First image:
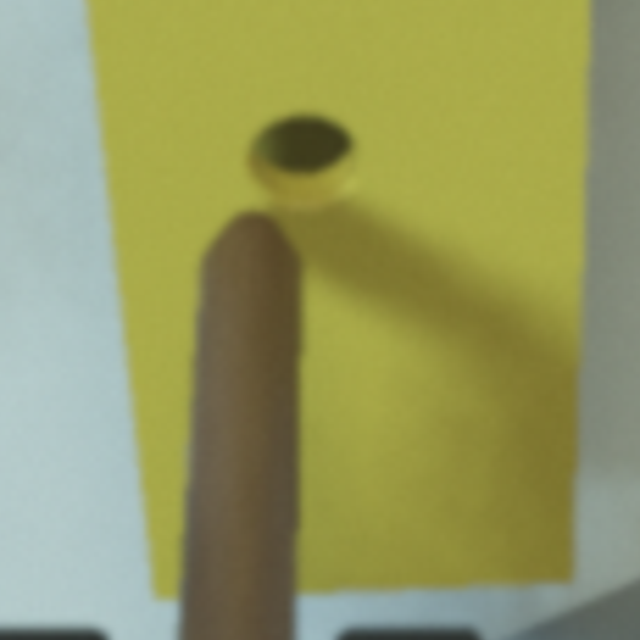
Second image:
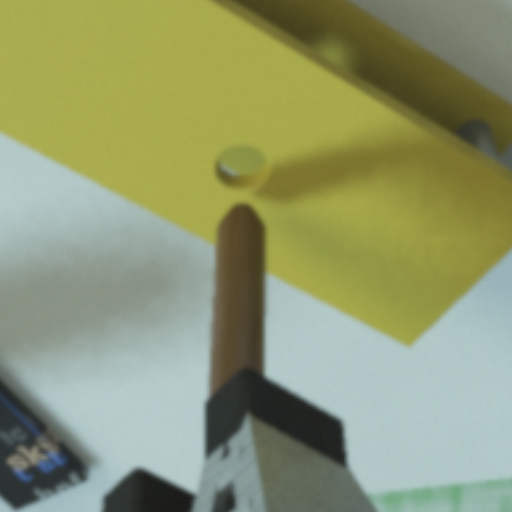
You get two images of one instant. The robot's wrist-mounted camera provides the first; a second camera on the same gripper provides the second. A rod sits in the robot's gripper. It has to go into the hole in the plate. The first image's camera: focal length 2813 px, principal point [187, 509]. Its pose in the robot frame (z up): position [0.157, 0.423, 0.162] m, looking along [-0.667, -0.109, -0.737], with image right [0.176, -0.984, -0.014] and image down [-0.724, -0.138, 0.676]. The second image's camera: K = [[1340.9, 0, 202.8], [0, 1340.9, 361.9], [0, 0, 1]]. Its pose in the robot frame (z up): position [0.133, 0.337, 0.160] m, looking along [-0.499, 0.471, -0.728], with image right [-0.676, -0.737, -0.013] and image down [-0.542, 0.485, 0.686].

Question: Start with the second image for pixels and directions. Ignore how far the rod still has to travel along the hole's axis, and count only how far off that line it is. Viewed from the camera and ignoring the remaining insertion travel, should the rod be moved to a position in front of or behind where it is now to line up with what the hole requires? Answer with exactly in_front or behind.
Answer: in_front

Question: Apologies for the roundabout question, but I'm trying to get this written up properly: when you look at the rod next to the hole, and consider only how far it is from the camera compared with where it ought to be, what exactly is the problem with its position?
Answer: It's too far from the camera

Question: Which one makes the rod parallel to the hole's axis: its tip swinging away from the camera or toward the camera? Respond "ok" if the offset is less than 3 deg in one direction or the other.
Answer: ok
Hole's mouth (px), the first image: [304, 162]
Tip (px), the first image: [252, 233]
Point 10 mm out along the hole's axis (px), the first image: [307, 263]
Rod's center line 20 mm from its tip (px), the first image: [243, 450]
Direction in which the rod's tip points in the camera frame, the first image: [0.04, -0.67, 0.74]
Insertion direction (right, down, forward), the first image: [0.01, -0.68, 0.74]
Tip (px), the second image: [242, 213]
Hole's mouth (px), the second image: [242, 168]
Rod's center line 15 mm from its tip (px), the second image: [239, 292]
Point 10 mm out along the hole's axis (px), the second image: [243, 217]
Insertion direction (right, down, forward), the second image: [0.01, -0.69, 0.73]
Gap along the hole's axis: 4 mm
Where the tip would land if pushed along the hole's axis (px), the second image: [241, 193]
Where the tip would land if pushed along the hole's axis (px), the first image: [252, 192]
